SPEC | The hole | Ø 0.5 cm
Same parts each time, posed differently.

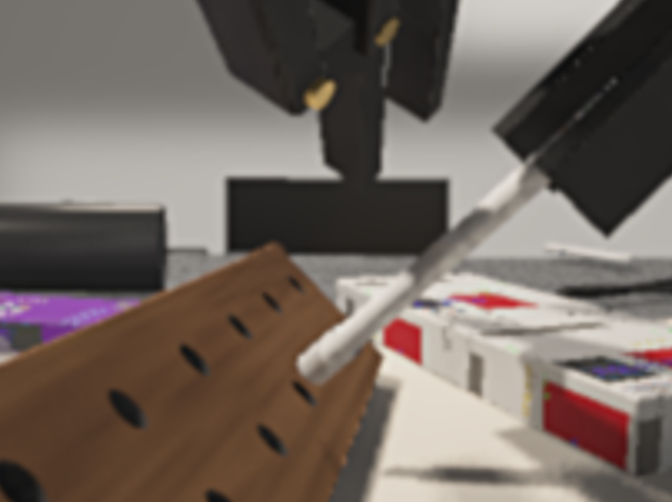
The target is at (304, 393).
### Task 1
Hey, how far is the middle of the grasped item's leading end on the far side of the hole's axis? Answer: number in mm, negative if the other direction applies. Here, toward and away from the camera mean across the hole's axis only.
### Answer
-0.8
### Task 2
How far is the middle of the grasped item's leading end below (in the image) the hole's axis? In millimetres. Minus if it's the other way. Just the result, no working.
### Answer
-1.7
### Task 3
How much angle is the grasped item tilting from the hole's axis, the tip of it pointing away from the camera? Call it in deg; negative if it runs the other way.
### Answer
+17
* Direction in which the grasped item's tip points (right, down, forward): [-0.67, 0.65, 0.35]

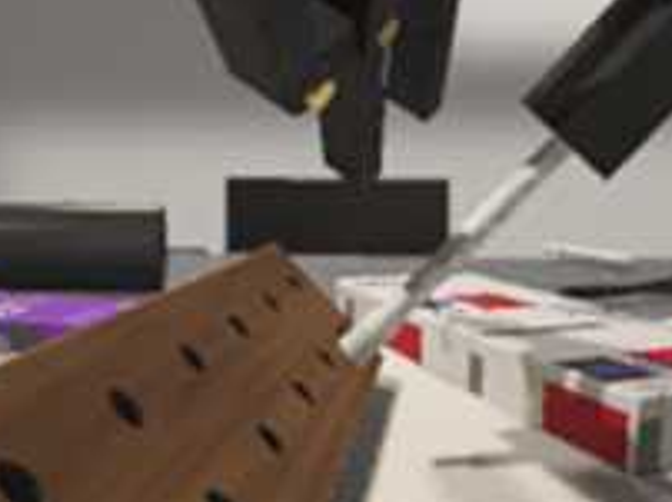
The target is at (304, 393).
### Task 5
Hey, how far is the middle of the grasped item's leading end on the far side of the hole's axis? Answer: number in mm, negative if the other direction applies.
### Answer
+3.6
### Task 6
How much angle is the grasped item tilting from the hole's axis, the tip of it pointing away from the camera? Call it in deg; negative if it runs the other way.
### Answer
-2
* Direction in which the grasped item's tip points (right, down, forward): [-0.71, 0.71, 0.02]

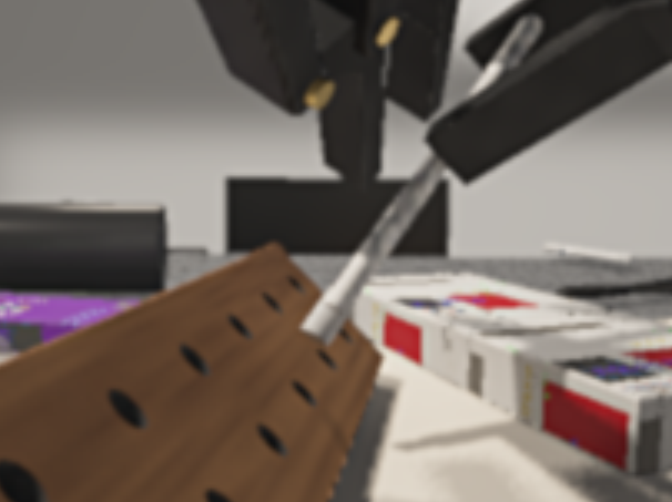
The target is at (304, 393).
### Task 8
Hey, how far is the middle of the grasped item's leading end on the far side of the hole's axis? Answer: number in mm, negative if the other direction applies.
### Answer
+9.5
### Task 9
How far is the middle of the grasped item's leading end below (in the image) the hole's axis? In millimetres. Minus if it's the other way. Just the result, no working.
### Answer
-5.0
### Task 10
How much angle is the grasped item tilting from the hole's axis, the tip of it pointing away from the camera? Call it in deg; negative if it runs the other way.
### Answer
-28
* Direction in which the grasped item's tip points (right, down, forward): [-0.53, 0.73, -0.43]

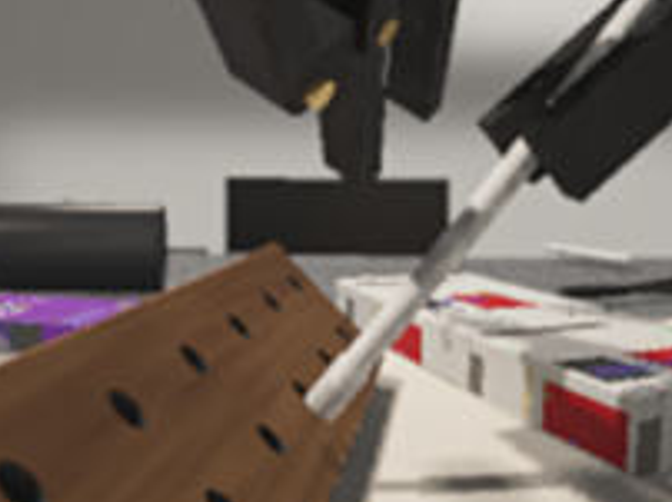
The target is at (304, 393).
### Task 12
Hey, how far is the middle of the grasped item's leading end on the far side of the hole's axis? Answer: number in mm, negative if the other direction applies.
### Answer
-6.1
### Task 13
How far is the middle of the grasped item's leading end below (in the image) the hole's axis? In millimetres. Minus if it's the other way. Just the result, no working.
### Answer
+3.0
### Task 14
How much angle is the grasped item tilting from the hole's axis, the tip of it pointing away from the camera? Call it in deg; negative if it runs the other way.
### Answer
+2
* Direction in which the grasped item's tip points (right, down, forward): [-0.62, 0.78, 0.07]

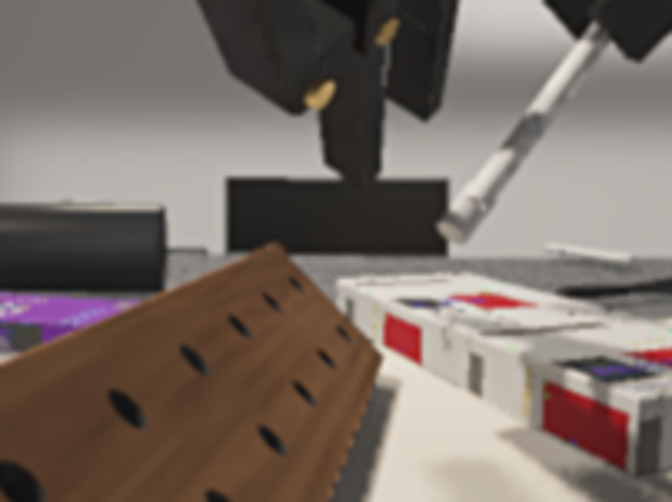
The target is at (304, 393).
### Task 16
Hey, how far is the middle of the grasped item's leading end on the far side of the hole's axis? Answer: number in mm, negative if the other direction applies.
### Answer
-1.3
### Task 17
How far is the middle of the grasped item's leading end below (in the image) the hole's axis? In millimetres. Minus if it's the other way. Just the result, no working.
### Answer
-2.1
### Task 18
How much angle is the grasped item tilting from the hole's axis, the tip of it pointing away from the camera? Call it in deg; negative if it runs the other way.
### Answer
-27
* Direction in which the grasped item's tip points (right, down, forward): [-0.58, 0.69, -0.42]

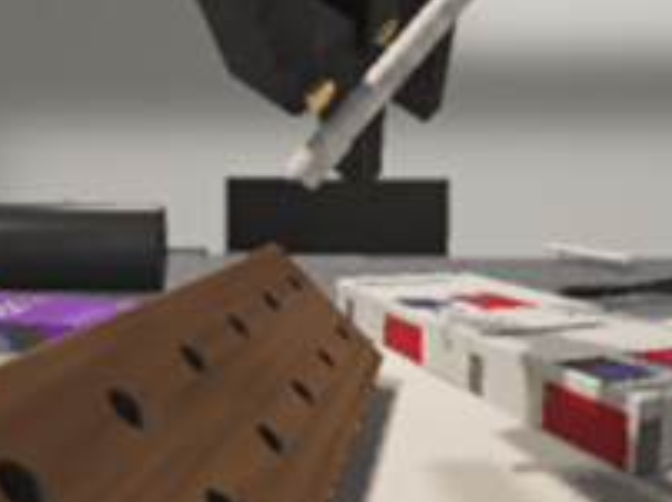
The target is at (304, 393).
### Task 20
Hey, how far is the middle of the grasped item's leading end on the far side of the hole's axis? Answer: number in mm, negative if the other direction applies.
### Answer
-6.2
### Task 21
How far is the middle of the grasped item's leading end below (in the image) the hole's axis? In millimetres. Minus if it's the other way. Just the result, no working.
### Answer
-21.6
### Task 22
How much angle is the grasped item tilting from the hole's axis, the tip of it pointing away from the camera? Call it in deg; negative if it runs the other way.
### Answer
+1
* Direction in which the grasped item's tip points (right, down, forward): [-0.65, 0.76, 0.06]

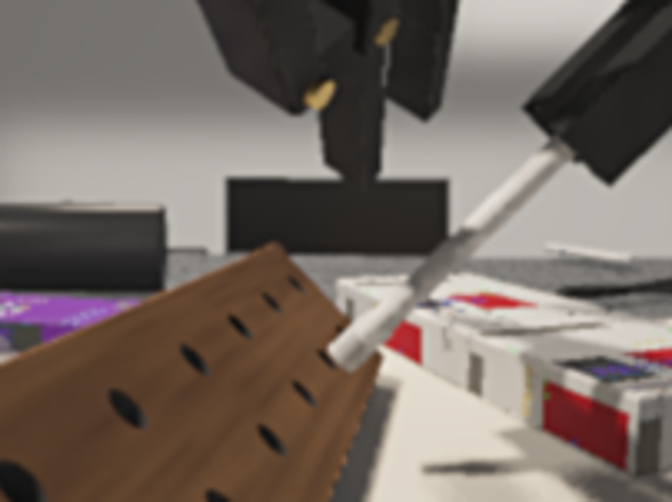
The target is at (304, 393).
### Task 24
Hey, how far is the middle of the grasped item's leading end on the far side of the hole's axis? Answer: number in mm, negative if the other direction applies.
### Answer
0.0
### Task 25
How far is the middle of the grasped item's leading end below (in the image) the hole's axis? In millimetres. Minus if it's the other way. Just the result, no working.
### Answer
0.0
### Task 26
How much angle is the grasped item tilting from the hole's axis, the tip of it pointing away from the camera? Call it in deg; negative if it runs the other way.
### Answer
0
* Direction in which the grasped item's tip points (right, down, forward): [-0.72, 0.70, 0.05]

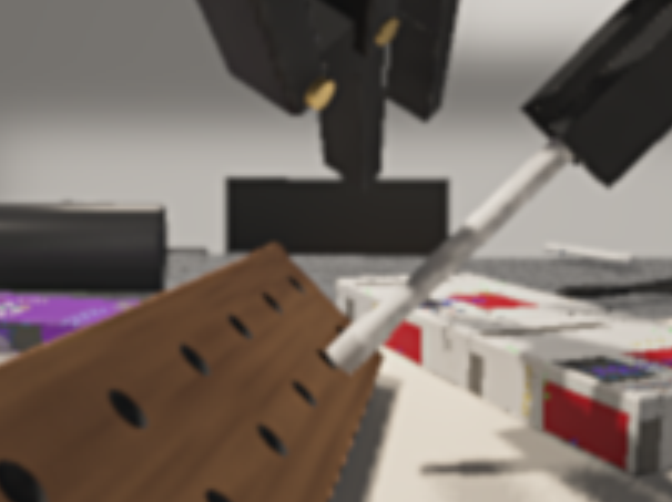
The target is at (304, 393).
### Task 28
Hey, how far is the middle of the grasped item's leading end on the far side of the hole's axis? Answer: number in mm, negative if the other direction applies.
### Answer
-0.1
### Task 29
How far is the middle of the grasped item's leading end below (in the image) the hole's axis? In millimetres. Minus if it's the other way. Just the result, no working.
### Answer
0.0
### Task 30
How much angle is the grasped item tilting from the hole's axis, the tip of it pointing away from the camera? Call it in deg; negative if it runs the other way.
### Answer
0
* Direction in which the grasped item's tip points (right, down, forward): [-0.72, 0.70, 0.06]
